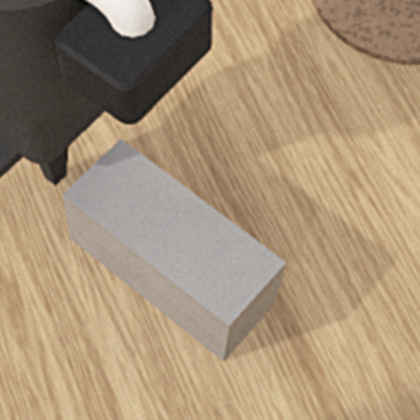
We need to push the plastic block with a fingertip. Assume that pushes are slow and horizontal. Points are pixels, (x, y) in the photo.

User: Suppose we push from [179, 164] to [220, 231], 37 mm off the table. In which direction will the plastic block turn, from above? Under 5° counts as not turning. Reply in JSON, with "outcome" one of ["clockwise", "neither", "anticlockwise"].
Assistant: {"outcome": "clockwise"}
